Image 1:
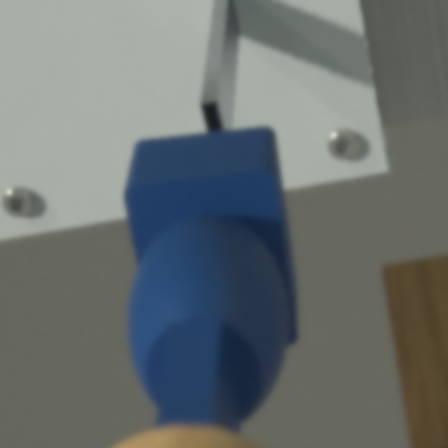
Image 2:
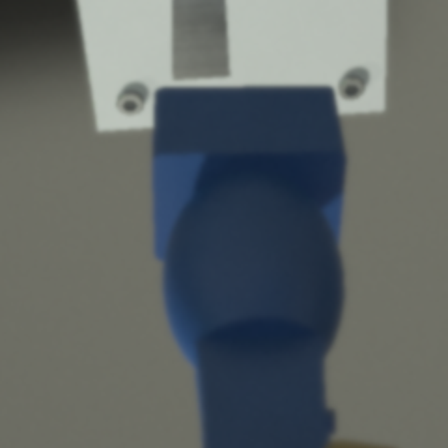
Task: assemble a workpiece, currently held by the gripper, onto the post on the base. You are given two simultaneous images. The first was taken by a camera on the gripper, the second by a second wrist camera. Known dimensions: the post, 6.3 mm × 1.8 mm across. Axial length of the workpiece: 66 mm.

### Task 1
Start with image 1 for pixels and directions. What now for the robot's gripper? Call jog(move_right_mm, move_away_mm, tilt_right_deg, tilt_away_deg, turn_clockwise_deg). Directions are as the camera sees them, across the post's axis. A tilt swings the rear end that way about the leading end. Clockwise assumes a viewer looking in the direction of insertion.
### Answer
jog(-1.0, -4.0, 0, 0, -4)
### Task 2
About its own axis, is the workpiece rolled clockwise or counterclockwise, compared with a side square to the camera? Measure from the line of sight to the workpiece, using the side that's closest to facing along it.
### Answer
Counterclockwise
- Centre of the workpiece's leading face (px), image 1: (218, 216)
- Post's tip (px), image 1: (215, 131)
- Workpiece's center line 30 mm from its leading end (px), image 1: (203, 389)
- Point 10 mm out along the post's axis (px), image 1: (211, 171)
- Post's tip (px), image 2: (201, 72)
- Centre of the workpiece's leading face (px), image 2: (243, 137)
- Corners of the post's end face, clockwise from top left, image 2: (171, 67), (229, 63), (230, 76), (172, 80)
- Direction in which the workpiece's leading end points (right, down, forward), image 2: [-0.10, -0.58, 0.81]
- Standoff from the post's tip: 11 mm
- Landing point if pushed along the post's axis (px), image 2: (239, 71)
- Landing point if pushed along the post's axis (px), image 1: (222, 168)
